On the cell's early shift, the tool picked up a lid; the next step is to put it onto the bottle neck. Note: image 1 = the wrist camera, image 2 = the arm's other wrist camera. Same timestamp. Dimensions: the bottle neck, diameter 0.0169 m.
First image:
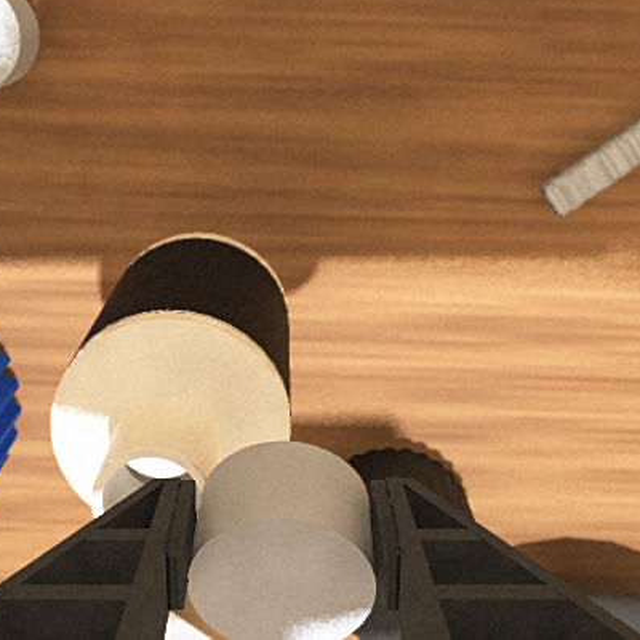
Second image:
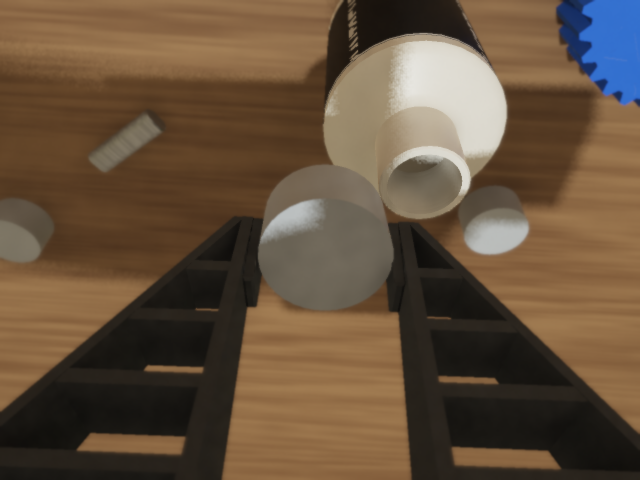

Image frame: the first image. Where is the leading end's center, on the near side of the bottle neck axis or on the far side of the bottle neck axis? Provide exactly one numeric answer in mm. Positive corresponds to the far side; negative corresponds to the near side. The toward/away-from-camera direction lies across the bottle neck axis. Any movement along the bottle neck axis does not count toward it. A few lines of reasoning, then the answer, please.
The first image: leading end at [284, 505], bottle neck at [151, 502]
The second image: leading end at [324, 219], bottle neck at [424, 185]
Let g be the gap along the axis, d the offset away from the first image's camera, and s the offset to the right in the first image
s ≈ 17.7 mm
In the first image it looks -3.4 mm out along the axis: 0.57 g + 0.81 d - 0.1 s = -3.4
In the second image it looks 2.1 mm out along the axis: 0.62 g - 0.71 d - 0.34 s = 2.1
Solving: g = 6.0 mm, d = -6.2 mm
So: -6.2
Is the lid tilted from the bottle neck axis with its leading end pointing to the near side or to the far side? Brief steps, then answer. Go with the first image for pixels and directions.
If it were straight, the lid would be seen about 34° from end-on
It's seen about 45° from end-on
Its back end leans 45 - 34 = 11° to the far side, so its leading end points to the near side
So: Near side
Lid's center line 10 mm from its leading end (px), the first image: [282, 568]
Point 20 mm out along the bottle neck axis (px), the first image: [124, 606]
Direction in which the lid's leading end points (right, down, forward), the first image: [0.03, -0.42, 0.91]
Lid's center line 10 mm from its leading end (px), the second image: [325, 249]
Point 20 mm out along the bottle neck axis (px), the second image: [439, 263]
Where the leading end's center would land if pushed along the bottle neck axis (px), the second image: [325, 198]
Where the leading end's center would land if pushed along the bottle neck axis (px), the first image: [284, 478]
